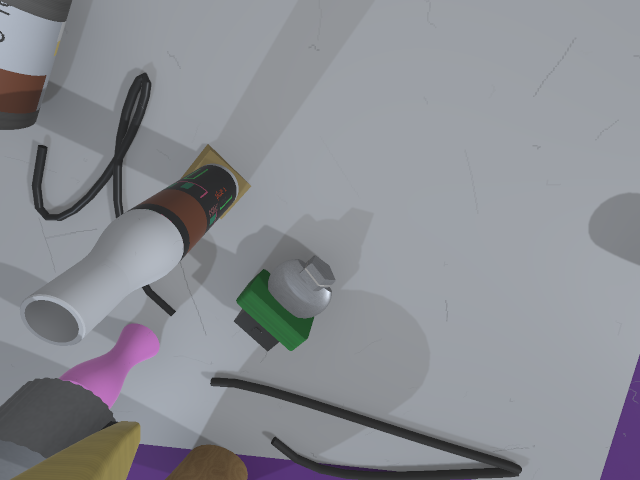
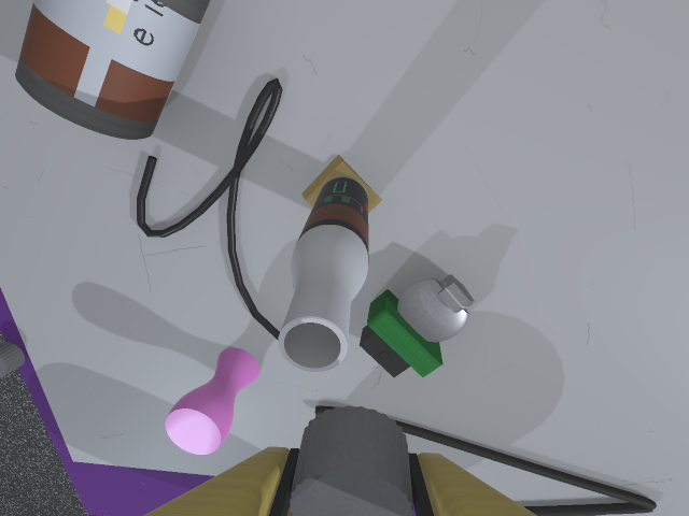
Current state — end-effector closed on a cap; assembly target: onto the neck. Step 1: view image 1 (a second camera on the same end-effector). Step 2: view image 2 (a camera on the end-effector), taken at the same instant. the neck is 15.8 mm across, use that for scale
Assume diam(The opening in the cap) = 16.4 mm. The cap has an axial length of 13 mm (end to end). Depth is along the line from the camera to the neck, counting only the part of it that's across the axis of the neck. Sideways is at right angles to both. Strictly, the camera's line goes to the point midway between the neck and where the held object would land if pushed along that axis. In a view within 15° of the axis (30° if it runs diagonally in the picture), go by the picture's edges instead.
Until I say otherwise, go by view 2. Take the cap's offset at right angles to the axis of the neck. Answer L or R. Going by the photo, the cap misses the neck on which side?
R
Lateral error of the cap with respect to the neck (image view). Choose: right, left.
Right
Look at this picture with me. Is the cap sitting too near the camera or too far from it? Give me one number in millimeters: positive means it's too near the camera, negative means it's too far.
-12.4 mm
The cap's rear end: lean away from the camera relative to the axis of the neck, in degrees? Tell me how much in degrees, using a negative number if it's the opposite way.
0
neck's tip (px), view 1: (51,322)
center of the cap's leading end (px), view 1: (67,412)
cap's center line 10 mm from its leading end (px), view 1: (28,459)
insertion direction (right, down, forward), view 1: [0.06, -0.43, 0.90]
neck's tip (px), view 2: (312,346)
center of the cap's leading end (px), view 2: (354,443)
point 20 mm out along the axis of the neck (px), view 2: (296,420)
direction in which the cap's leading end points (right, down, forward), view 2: [0.08, -0.43, 0.90]
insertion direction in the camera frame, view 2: [0.06, -0.43, 0.90]
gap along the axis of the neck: 13.7 mm
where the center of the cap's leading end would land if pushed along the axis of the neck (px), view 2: (356,392)
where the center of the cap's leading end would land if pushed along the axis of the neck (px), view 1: (107,365)
